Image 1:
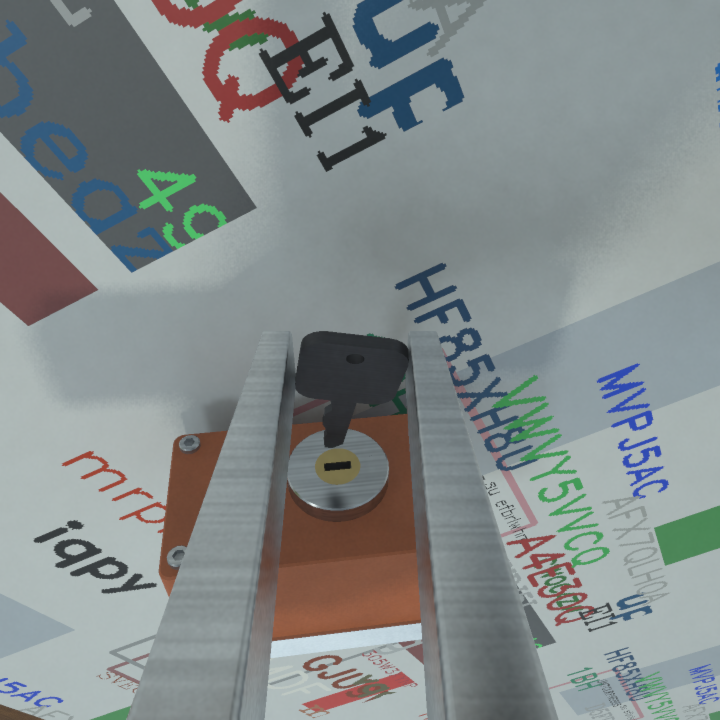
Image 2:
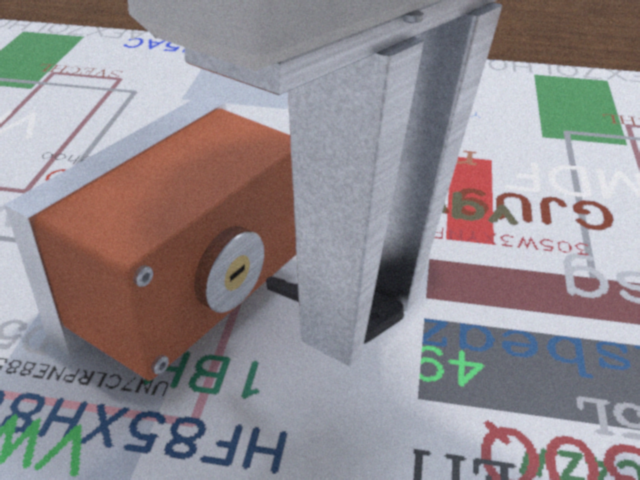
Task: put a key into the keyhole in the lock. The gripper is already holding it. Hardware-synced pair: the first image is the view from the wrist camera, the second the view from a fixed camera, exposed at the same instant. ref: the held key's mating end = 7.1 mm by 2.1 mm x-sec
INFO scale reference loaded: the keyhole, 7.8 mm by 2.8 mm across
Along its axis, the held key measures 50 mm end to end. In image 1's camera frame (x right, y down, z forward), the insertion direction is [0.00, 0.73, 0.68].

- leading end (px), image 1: (328, 444)
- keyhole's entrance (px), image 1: (337, 466)
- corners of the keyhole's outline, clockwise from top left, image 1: (323, 463), (350, 460), (351, 468), (324, 471)
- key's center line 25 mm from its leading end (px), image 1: (341, 399)
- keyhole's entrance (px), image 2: (237, 272)
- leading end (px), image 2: (268, 280)
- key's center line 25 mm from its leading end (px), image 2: (322, 301)
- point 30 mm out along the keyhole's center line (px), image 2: (309, 309)
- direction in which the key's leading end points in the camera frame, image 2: [-0.70, -0.22, 0.67]
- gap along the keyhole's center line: 12 mm
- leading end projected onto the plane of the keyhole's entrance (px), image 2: (241, 266)
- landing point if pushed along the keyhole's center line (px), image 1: (330, 470)
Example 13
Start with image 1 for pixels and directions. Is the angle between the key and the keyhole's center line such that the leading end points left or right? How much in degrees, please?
9° left
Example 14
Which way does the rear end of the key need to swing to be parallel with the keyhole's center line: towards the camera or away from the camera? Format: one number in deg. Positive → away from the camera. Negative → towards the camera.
15
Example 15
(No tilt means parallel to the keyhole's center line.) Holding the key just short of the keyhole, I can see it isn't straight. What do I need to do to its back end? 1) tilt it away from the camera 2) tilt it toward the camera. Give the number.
1
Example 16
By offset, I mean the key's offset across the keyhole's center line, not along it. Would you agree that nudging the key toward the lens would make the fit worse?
Yes
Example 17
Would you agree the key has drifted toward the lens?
Yes
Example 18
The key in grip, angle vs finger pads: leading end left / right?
left
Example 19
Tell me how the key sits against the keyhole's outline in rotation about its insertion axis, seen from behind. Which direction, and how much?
Clockwise, 7 degrees
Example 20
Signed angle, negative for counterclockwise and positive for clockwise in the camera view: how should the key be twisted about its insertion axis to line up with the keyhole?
-7°
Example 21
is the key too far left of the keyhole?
yes
